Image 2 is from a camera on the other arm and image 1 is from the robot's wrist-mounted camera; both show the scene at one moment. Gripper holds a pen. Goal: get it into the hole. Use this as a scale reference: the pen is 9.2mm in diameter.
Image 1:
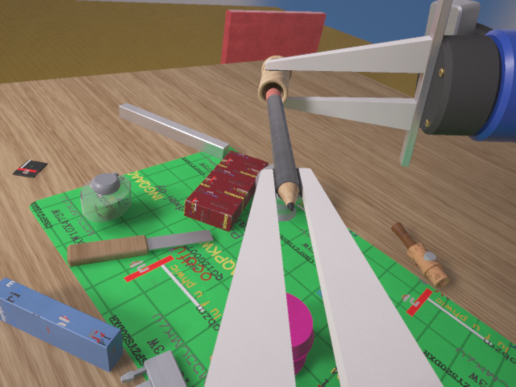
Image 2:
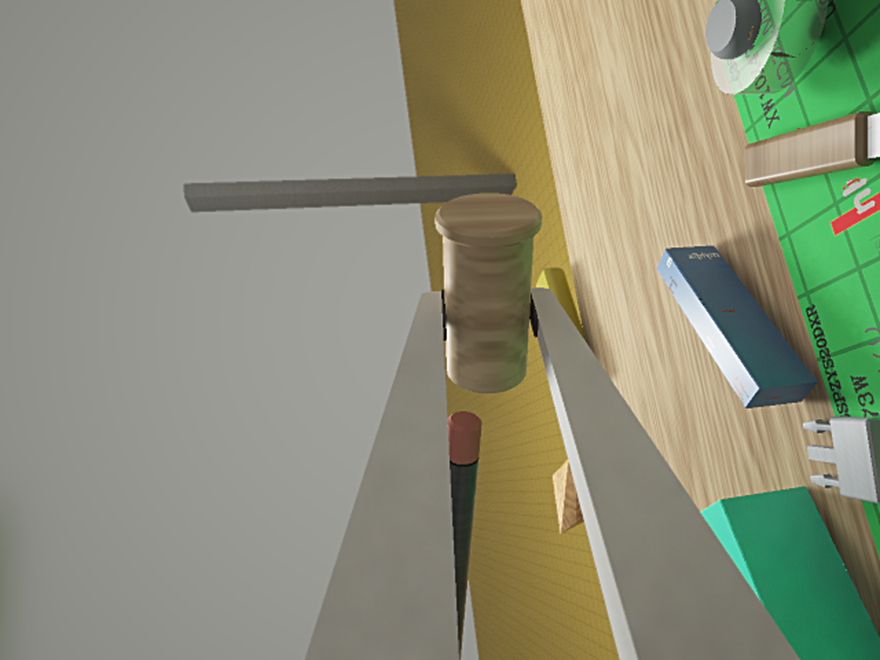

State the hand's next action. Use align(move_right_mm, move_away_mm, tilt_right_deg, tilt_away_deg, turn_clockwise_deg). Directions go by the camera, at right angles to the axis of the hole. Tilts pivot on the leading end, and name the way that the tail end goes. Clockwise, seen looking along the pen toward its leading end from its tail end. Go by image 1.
align(-0.5, 5.9, -6, 6, 0)
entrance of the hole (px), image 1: [272, 93]
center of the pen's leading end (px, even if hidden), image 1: [273, 95]
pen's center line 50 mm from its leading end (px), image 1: [278, 128]
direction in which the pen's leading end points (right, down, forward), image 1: [-0.03, -0.55, 0.83]
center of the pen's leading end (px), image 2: [464, 418]
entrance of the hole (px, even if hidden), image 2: [486, 369]
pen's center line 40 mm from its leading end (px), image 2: [455, 536]
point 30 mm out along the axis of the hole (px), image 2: [485, 457]
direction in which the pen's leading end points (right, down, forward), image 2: [0.05, -0.91, -0.42]
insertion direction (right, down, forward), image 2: [-0.02, -0.84, -0.54]
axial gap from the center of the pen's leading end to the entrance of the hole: 14.5 mm
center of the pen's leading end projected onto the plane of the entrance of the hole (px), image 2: [464, 374]
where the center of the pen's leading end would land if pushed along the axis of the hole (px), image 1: [274, 85]
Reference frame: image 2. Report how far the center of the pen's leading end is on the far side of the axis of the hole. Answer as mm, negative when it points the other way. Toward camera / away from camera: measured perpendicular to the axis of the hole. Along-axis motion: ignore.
-1.9
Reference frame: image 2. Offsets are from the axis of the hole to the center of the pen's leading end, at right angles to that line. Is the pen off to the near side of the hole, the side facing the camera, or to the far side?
near
